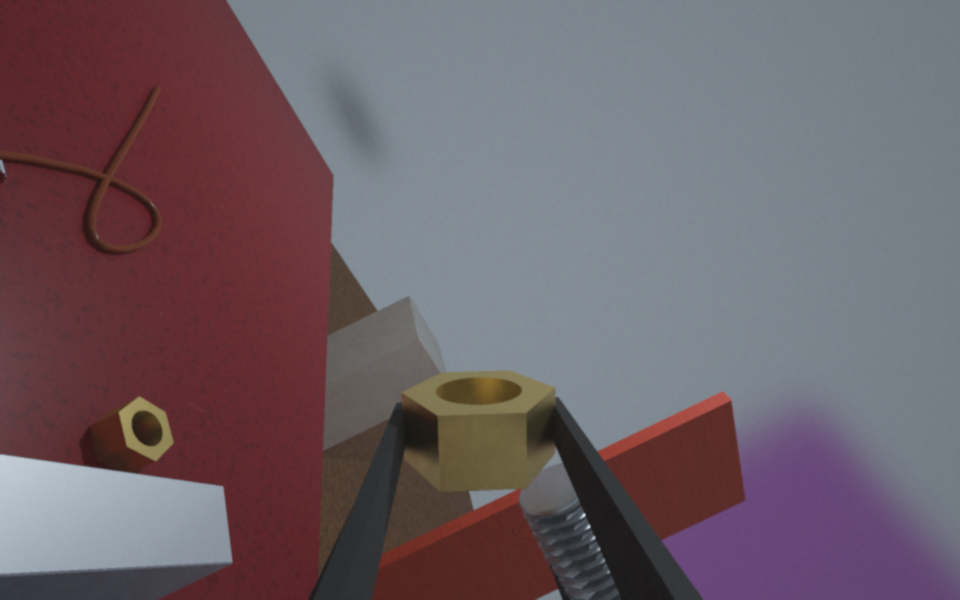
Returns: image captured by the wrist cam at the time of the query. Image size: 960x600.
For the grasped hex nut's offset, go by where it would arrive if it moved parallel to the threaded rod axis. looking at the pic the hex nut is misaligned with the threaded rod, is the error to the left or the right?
to the left
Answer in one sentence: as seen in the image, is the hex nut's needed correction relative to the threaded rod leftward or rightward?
Its needed correction is rightward.
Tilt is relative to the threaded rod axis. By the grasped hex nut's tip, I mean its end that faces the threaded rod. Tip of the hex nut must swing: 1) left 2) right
2
